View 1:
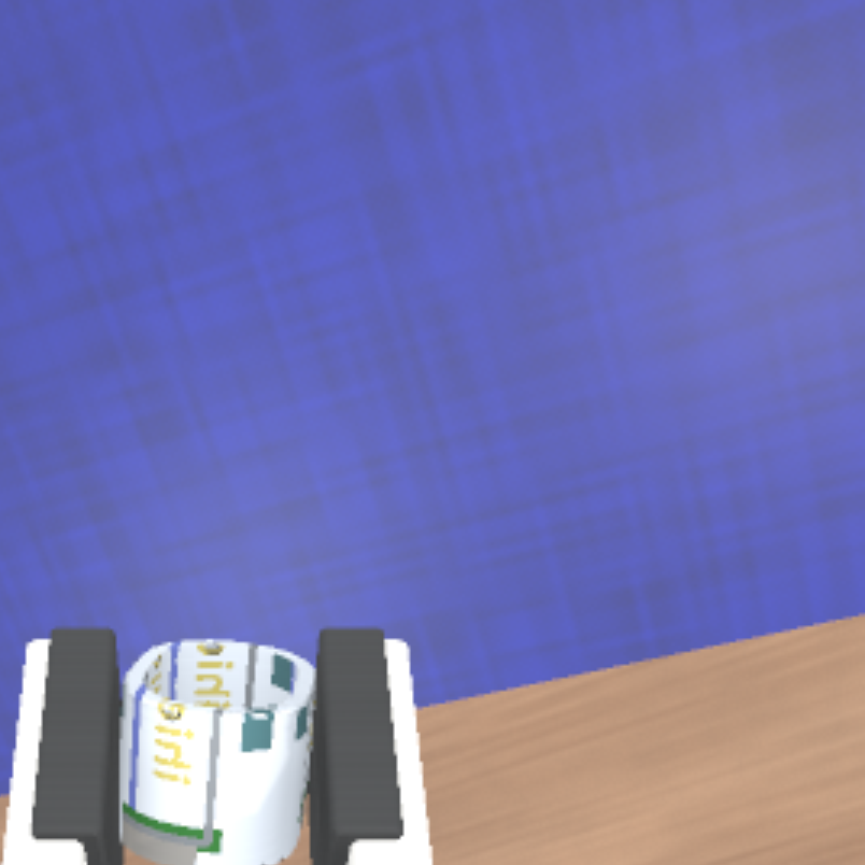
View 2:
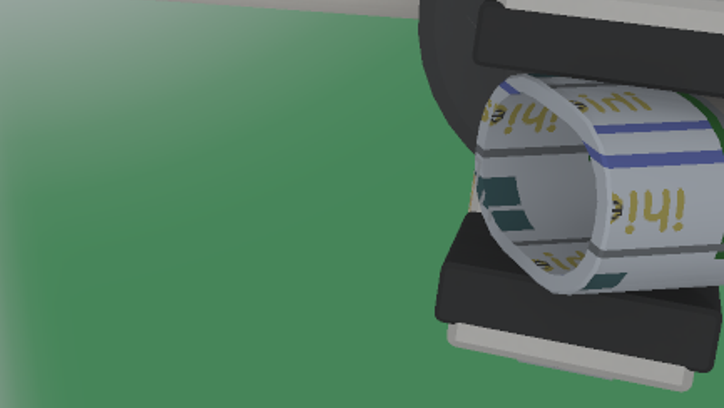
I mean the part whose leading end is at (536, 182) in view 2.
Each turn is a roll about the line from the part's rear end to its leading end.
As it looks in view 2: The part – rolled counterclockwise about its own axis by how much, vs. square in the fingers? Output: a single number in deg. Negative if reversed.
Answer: -11
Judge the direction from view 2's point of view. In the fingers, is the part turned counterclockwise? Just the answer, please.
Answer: No
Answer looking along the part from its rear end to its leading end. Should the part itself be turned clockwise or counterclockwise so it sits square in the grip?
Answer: Clockwise
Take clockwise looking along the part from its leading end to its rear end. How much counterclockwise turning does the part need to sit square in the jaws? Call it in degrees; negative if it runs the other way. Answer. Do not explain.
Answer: 11
